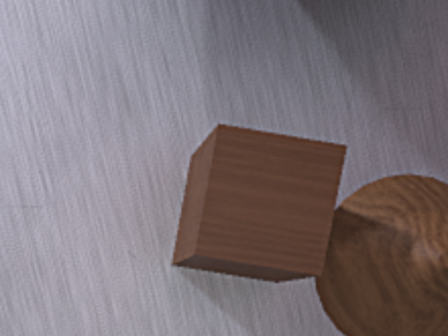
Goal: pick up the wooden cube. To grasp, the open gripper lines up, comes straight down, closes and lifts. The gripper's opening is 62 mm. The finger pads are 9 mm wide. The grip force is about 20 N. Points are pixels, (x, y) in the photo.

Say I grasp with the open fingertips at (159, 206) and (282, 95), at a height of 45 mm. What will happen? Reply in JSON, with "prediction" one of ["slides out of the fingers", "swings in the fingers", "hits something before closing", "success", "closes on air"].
{"prediction": "slides out of the fingers"}
